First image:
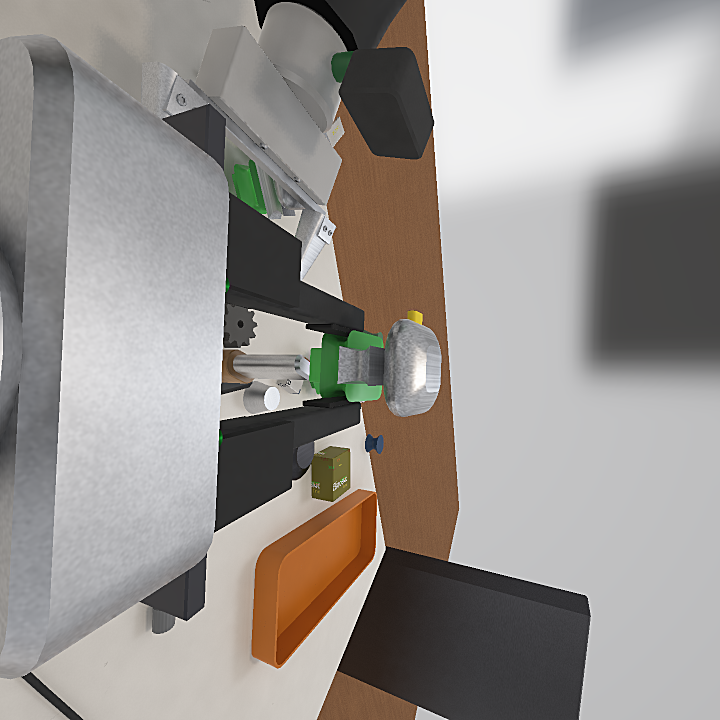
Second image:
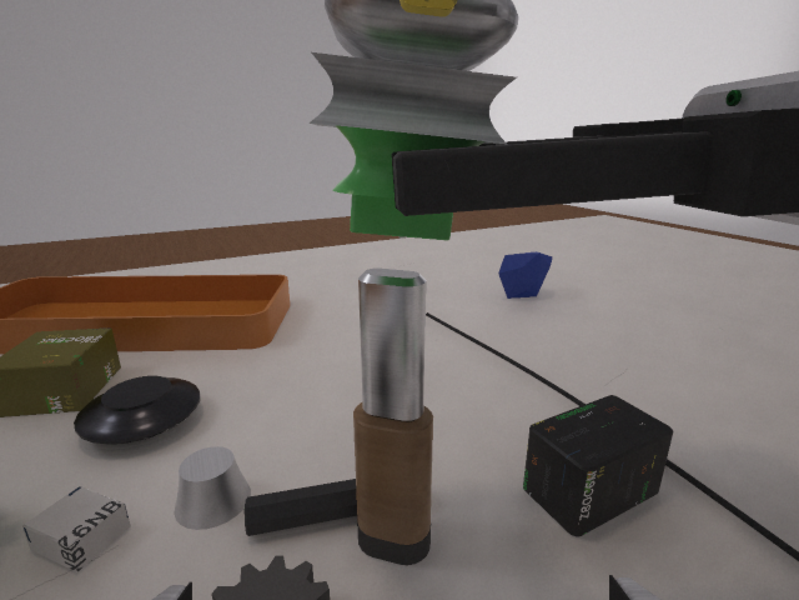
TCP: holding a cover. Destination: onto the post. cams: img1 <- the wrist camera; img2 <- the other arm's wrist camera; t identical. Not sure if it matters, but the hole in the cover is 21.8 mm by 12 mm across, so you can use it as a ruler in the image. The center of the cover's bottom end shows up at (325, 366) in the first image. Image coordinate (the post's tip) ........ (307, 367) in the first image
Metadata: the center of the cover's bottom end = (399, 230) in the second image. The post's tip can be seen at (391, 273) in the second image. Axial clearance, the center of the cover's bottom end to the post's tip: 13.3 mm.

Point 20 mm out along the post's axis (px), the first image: (337, 368)
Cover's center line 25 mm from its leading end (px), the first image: (363, 367)
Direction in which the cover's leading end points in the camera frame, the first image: [-0.87, -0.02, 0.50]
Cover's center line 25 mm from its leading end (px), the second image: (407, 141)
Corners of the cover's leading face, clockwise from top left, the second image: (352, 221), (441, 229), (450, 241), (349, 232)
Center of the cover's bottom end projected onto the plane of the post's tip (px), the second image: (399, 273)
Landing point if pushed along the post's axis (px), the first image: (305, 365)
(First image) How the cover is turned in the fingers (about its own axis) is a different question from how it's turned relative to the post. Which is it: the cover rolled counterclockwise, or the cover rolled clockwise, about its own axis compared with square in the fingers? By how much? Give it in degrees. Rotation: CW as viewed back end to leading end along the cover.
1 degree clockwise
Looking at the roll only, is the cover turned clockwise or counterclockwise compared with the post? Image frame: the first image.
Counterclockwise
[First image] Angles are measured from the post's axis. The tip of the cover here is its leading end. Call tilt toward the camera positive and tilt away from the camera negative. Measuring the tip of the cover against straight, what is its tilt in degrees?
-5°
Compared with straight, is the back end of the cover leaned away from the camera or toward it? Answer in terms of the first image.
Toward the camera
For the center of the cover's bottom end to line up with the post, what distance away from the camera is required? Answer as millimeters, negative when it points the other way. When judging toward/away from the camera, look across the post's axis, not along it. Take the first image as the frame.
2
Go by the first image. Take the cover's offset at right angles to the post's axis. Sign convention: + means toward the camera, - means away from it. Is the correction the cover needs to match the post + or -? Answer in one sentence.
The correction is -.
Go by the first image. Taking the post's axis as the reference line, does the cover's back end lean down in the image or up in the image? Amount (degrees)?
1 degree down
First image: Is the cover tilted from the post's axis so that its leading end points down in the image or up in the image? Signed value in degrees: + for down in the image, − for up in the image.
-1
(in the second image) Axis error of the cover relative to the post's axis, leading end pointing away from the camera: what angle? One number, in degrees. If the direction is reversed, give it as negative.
-1
